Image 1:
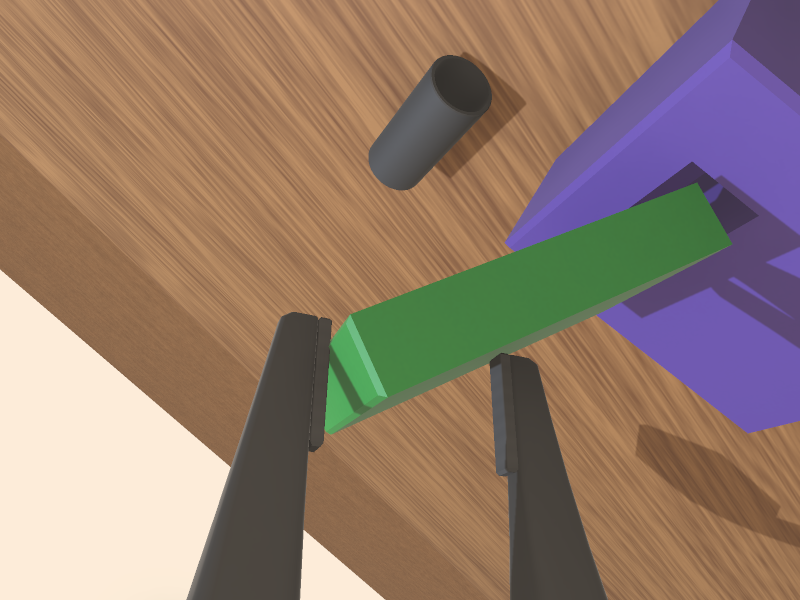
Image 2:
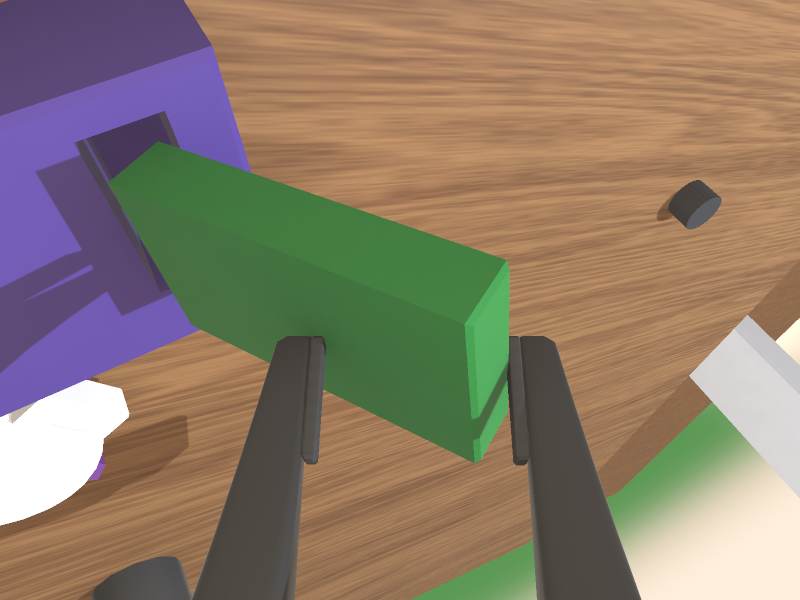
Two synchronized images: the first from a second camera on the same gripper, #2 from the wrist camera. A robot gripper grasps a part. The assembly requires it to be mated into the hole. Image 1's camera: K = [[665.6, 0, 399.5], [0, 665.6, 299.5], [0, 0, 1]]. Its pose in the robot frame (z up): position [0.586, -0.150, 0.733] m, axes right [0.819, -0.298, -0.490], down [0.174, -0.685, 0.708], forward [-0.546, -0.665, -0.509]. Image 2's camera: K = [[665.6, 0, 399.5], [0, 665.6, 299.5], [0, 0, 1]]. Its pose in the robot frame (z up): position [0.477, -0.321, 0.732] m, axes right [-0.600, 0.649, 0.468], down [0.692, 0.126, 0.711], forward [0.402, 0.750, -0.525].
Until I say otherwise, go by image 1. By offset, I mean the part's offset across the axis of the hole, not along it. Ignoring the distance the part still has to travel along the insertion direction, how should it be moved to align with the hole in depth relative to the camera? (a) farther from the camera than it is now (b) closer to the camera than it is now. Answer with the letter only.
a
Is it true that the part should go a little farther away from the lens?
Yes
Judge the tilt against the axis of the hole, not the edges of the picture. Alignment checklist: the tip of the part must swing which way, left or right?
left
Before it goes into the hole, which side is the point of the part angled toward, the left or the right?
It's angled toward the right.
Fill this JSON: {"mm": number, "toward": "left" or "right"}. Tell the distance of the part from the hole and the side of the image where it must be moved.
{"mm": 1.5, "toward": "left"}
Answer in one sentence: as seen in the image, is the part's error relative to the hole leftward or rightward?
Its error is rightward.
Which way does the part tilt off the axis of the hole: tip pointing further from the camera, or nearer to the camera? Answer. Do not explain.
further
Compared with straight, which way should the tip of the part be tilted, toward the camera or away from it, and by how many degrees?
Toward the camera, 8°
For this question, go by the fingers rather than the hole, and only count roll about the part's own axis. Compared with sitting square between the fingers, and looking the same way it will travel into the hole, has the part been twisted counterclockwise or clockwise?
counterclockwise
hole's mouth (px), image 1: (644, 241)
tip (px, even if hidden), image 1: (647, 254)
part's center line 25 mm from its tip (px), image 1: (553, 293)
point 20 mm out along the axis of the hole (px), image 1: (614, 308)
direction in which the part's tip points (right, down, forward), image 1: [0.86, -0.33, 0.38]
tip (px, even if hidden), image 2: (173, 240)
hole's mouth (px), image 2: (162, 212)
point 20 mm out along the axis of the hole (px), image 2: (192, 280)
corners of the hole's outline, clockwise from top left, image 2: (73, 142), (164, 110), (228, 264), (160, 292)
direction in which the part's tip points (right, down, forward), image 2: [-0.85, -0.34, 0.41]
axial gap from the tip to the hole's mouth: 5.5 mm
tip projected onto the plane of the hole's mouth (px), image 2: (165, 222)
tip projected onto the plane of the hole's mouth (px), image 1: (654, 236)
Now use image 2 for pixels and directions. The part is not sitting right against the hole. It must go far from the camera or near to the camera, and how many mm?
Near to the camera, by 2.9 mm.
